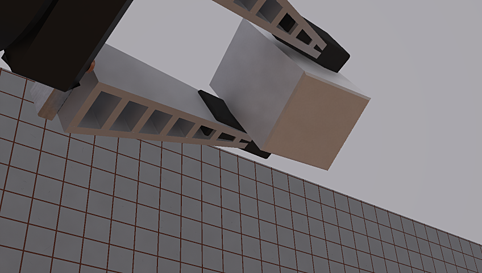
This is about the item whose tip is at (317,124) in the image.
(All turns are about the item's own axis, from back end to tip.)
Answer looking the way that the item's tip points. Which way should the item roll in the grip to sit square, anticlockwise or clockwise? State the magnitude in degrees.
8° anticlockwise

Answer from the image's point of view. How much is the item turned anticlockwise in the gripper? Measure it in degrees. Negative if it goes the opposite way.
8
